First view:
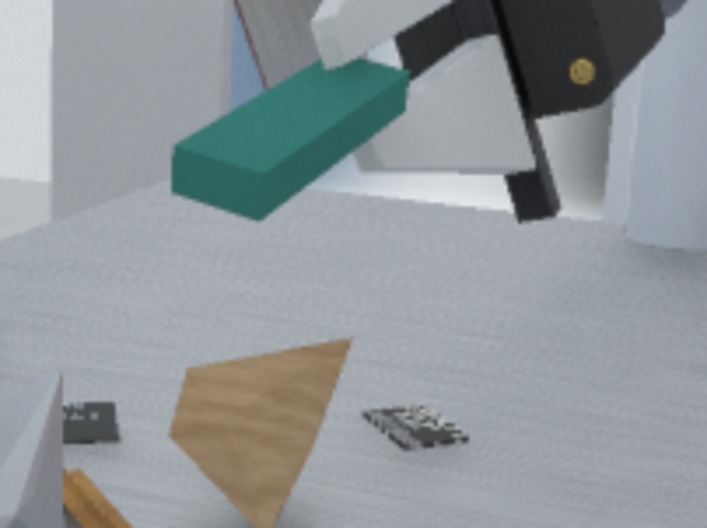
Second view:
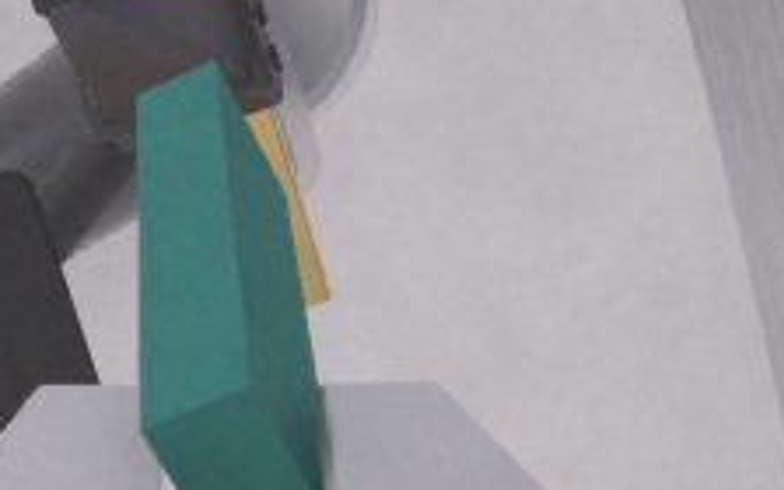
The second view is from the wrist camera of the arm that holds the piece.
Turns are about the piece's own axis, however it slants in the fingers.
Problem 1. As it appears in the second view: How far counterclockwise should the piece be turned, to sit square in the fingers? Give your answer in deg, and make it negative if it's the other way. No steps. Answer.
-27

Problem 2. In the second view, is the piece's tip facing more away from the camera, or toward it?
away

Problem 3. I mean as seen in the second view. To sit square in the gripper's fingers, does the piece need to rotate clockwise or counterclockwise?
clockwise
